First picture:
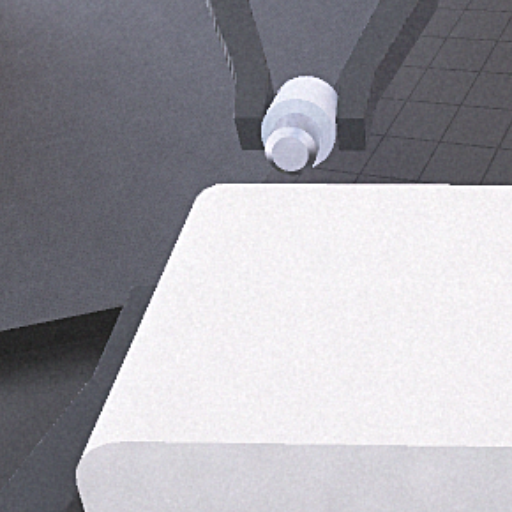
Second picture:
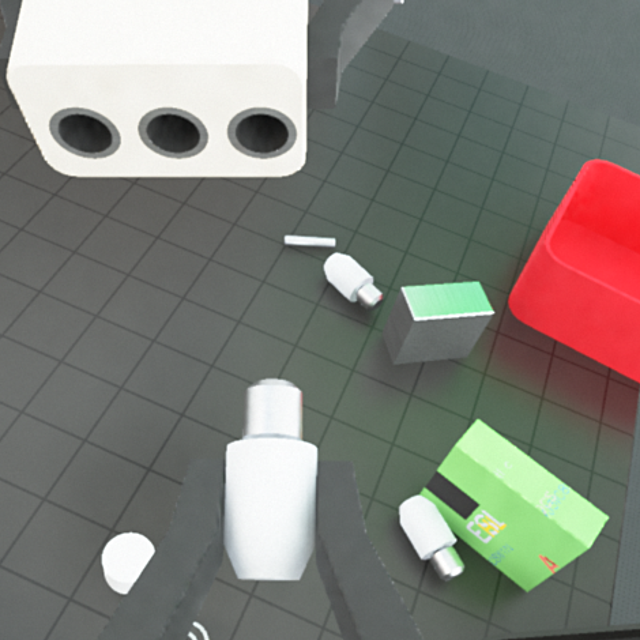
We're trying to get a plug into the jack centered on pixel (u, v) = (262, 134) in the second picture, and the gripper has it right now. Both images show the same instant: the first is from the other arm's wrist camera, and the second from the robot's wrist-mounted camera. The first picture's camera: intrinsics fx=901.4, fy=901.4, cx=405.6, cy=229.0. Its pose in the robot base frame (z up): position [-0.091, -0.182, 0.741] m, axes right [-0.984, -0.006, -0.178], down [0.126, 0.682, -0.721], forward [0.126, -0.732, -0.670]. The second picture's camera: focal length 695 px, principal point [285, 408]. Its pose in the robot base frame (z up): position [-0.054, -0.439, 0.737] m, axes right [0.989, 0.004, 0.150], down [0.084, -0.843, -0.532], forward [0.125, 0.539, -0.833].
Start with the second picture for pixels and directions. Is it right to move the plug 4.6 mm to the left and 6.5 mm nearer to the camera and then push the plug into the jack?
No. Swing the plug's rear end 6° nearer to the camera, pivoting on its tip. Then make that move, and push it straight in.
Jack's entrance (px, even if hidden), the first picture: [262, 285]
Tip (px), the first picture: [289, 154]
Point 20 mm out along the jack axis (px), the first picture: [278, 225]
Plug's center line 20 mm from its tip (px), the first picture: [301, 126]
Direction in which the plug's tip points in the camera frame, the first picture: [-0.03, 0.44, -0.90]
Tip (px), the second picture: [273, 385]
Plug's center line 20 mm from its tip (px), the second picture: [271, 476]
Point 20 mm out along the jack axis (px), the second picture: [259, 201]
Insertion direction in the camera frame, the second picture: [0.02, -0.93, 0.37]
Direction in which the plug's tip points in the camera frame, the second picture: [0.02, -0.96, 0.27]
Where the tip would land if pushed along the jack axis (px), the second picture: [279, 154]
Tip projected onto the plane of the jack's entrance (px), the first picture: [242, 315]
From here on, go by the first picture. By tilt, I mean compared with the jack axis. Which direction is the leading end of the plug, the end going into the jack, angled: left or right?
left
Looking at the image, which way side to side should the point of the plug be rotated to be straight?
Right
